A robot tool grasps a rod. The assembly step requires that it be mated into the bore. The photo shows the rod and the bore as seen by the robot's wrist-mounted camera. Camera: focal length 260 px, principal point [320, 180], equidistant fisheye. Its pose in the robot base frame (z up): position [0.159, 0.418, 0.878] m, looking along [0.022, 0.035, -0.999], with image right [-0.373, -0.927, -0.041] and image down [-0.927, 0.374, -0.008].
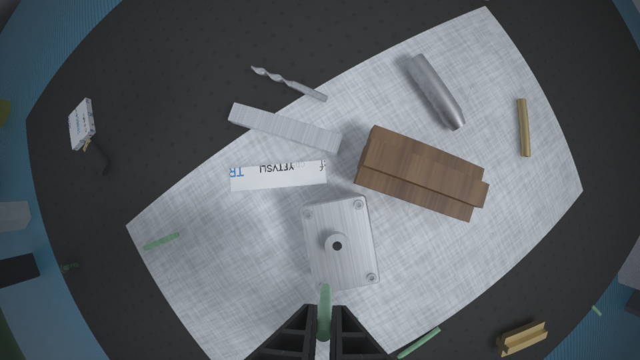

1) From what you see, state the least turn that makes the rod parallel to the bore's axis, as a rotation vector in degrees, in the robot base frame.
[0, 0, 0]
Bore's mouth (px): [337, 246]
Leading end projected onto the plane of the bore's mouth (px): [327, 266]
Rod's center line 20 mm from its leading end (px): [325, 304]
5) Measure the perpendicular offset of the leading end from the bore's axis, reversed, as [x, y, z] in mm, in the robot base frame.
[9.6, -10.1, 0.0]
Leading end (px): [326, 286]
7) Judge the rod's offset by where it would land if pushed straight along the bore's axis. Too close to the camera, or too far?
Too far.
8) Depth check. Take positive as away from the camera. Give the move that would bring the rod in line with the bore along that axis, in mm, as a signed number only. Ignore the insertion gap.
-13
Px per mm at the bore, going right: 1.7
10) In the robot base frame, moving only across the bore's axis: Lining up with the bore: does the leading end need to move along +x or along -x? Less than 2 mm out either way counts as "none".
+x
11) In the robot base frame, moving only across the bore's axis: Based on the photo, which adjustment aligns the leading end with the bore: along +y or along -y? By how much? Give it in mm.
-y, 10 mm
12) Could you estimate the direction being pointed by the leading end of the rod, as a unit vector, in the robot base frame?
[0.00, 0.00, -1.00]
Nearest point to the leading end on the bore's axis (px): [338, 261]
